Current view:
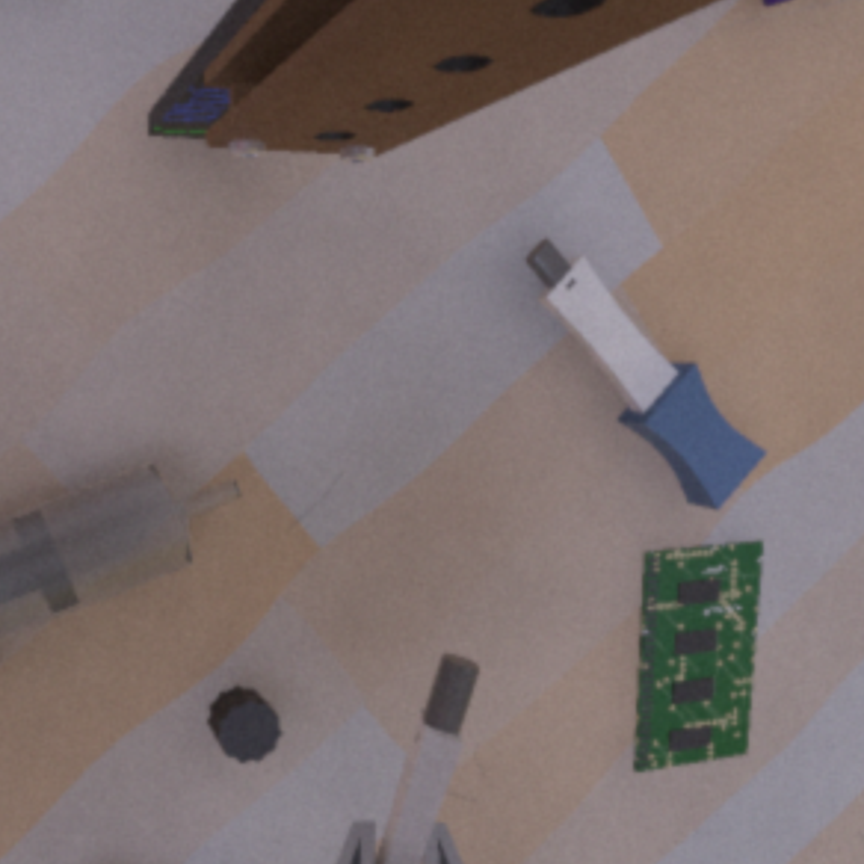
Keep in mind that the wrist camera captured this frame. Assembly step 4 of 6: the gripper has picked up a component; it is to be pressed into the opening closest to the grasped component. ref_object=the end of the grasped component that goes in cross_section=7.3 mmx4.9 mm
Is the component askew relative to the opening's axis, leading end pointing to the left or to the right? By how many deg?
16 degrees right
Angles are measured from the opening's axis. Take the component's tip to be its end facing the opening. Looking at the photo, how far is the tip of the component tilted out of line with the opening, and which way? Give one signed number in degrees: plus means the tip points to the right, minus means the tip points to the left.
16°
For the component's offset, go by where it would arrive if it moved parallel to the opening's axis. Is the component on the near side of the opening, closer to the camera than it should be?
Yes
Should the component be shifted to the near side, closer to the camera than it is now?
No
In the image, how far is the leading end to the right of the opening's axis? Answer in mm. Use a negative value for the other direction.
2
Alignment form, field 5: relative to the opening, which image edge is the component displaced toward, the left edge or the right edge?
Right edge
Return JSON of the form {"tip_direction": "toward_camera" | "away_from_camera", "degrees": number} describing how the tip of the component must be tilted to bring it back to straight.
{"tip_direction": "toward_camera", "degrees": 6}
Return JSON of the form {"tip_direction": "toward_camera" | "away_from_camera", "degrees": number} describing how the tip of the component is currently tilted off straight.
{"tip_direction": "away_from_camera", "degrees": 6}
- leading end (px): [461, 661]
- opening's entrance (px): [462, 64]
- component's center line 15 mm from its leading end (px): [426, 770]
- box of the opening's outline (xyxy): [432, 55, 493, 72]
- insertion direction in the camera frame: [0.00, -0.97, -0.26]
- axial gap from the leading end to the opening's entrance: 69 mm
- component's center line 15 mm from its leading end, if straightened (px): [458, 771]
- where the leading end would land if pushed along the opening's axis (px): [477, 58]
